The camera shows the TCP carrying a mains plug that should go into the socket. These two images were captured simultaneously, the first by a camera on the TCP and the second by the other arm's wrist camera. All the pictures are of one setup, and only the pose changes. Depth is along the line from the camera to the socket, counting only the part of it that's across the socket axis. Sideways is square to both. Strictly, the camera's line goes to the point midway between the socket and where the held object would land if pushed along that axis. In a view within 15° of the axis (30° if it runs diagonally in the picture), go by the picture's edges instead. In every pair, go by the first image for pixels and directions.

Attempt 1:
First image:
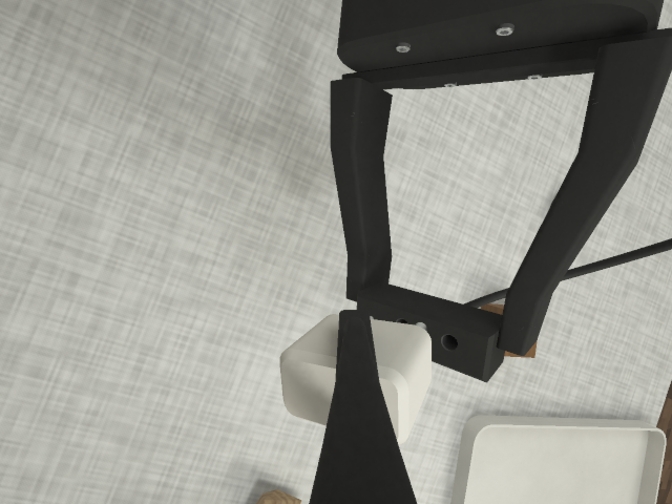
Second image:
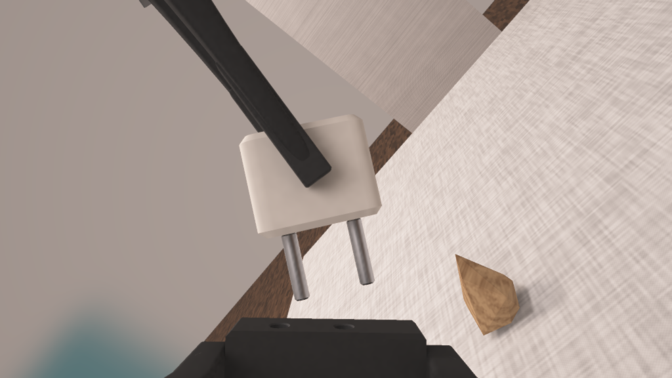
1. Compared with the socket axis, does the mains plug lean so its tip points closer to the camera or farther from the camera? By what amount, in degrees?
8 degrees farther
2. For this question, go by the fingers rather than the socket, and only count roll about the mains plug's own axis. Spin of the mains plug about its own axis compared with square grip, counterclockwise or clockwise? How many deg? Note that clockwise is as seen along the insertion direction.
0 degrees
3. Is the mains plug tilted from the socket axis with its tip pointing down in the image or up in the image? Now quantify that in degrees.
11 degrees up
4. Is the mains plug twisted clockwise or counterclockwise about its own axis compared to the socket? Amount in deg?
5 degrees counterclockwise
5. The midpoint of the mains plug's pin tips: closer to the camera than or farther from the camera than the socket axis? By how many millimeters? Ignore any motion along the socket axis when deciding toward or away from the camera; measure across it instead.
1 mm farther
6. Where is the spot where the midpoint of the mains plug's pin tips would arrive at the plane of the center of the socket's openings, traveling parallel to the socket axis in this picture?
(409, 314)
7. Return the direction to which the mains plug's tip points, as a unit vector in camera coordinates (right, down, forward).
[0.44, -0.22, 0.87]
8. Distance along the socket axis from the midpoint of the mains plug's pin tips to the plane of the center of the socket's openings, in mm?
11 mm

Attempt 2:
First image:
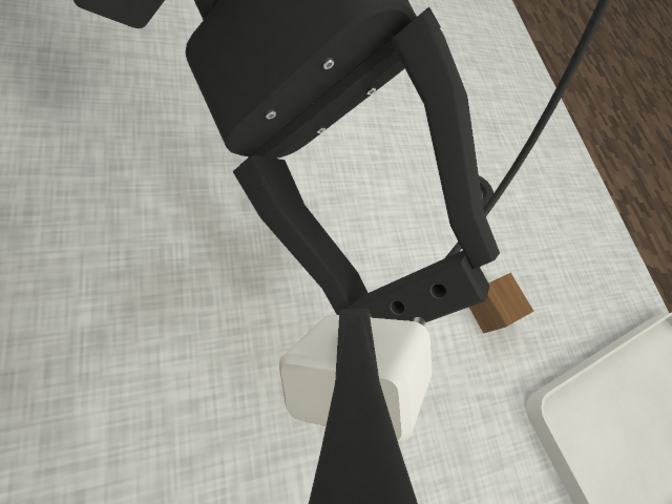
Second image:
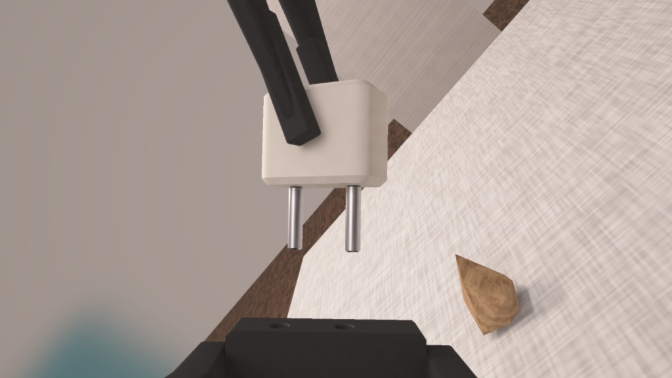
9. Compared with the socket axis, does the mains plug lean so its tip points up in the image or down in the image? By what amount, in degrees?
2 degrees up
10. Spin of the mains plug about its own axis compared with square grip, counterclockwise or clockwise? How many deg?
2 degrees counterclockwise
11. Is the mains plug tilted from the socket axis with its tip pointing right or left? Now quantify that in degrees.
1 degree left
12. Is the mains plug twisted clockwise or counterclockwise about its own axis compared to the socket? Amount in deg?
26 degrees clockwise
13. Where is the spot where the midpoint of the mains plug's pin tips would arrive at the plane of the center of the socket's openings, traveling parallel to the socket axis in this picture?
(409, 299)
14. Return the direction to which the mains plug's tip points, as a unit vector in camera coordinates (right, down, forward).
[0.42, -0.26, 0.87]
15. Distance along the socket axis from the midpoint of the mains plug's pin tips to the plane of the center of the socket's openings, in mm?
22 mm

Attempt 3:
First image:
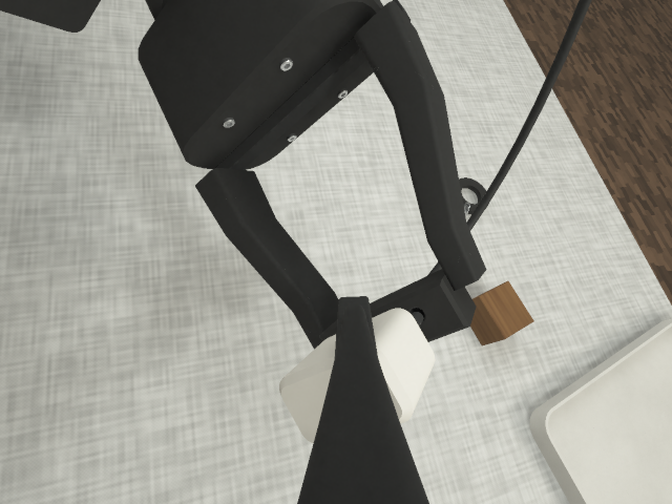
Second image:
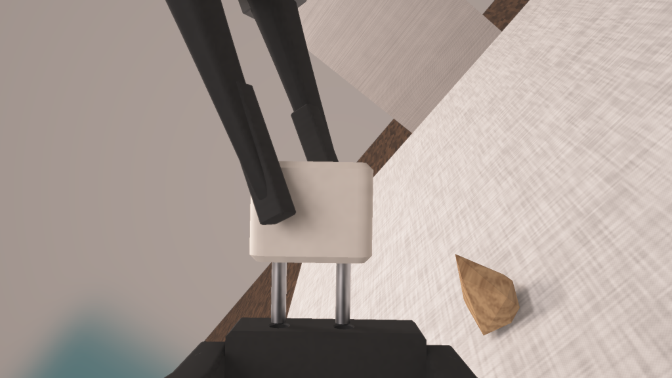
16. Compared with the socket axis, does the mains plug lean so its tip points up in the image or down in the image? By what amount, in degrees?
0 degrees
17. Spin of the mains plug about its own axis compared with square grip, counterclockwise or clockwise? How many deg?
30 degrees counterclockwise
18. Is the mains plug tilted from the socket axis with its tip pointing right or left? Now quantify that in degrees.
0 degrees
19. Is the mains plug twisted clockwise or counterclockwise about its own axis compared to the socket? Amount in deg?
0 degrees
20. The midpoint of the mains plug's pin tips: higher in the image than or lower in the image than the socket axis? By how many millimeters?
0 mm
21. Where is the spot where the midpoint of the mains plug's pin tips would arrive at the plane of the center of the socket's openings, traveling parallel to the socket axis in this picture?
(395, 326)
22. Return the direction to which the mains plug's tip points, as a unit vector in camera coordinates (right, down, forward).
[0.44, -0.22, 0.87]
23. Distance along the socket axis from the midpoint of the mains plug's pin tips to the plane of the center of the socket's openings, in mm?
1 mm

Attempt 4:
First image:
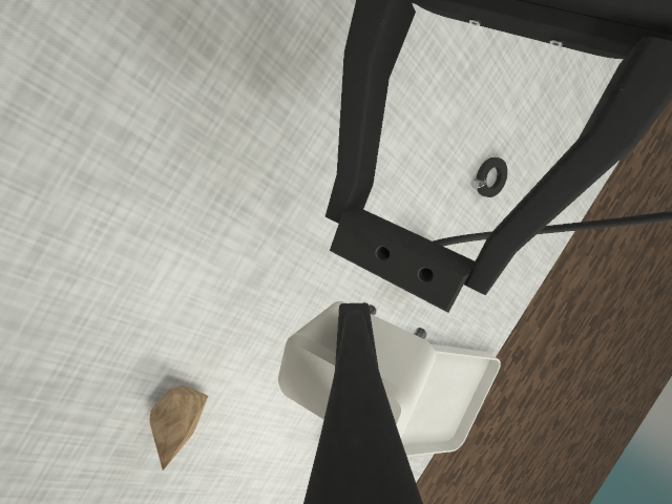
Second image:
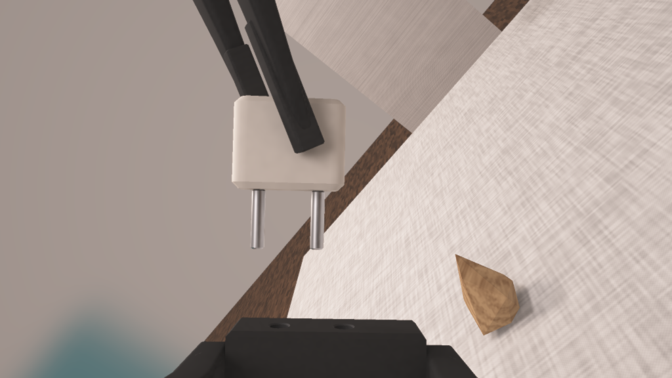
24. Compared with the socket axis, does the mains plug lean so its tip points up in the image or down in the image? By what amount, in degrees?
1 degree up
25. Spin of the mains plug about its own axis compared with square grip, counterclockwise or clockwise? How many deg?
19 degrees clockwise
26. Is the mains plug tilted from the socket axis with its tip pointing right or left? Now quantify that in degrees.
1 degree right
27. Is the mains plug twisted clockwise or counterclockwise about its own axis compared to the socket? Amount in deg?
5 degrees counterclockwise
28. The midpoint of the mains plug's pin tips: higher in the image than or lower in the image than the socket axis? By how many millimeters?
15 mm lower
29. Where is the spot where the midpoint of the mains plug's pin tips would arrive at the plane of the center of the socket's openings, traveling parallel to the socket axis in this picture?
(411, 300)
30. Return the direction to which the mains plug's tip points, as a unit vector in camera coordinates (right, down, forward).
[0.45, -0.23, 0.86]
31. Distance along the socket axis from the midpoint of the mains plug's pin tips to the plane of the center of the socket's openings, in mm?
21 mm

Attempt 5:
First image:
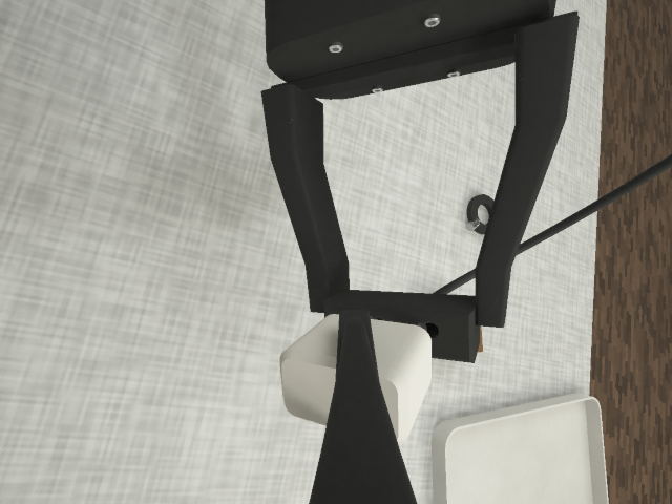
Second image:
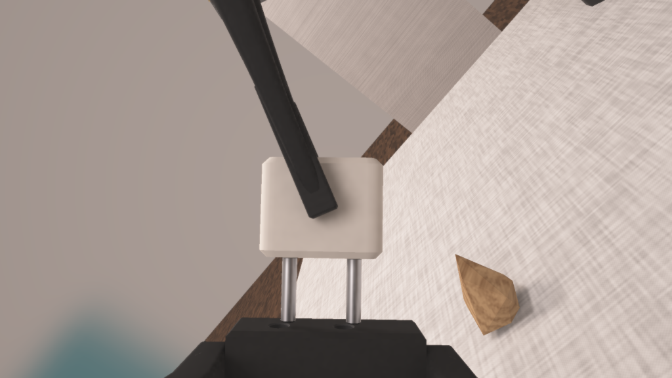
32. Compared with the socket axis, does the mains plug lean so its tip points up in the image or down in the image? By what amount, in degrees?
4 degrees up
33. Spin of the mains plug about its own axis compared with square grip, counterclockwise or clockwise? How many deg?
0 degrees
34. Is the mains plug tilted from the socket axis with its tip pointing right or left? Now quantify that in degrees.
0 degrees
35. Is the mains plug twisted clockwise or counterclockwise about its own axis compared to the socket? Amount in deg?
3 degrees clockwise
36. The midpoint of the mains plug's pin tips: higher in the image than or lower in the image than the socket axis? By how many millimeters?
2 mm higher
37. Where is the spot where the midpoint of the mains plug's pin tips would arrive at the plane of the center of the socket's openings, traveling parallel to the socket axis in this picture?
(395, 322)
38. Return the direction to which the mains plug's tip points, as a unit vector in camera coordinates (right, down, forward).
[0.44, -0.22, 0.87]
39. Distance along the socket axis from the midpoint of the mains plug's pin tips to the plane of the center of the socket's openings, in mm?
1 mm

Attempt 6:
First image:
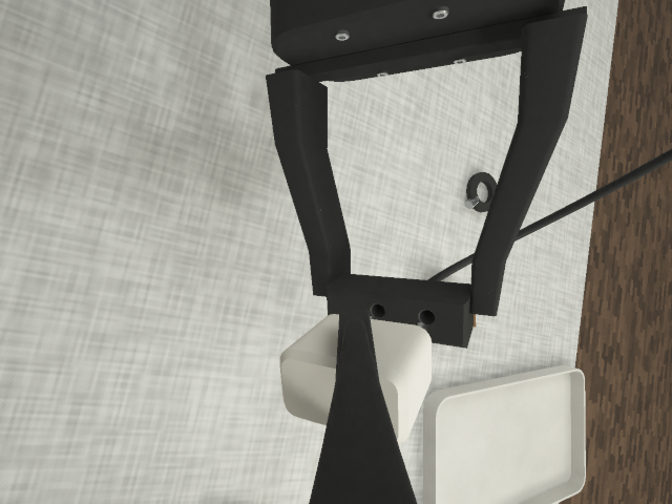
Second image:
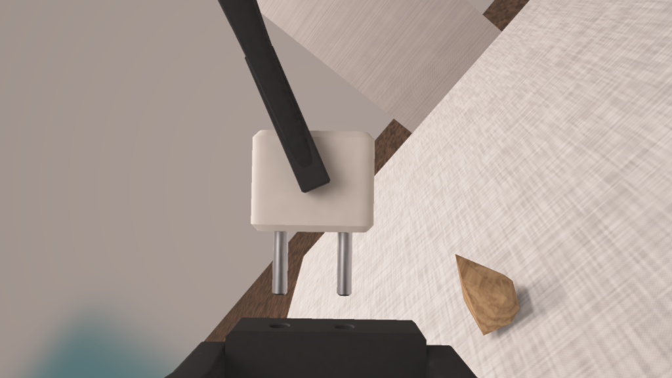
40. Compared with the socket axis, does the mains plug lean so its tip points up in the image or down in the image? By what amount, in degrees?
0 degrees
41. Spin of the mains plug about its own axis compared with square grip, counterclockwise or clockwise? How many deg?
0 degrees
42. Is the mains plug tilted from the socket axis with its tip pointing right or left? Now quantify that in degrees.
0 degrees
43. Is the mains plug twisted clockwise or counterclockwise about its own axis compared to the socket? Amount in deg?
0 degrees
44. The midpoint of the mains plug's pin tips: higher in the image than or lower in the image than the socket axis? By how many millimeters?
0 mm
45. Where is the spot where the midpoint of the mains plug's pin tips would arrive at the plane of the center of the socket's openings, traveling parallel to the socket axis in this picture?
(401, 314)
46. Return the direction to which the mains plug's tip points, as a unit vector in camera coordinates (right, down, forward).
[0.44, -0.22, 0.87]
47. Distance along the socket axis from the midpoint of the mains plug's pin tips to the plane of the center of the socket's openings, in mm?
9 mm
